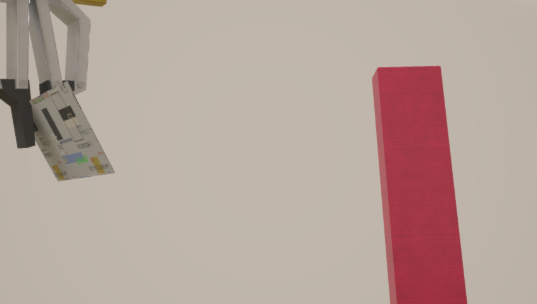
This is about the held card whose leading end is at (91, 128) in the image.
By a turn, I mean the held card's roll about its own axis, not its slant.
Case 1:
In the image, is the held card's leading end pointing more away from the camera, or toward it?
Toward

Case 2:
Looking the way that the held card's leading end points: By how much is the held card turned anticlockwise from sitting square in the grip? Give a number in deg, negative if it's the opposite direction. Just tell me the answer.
-24
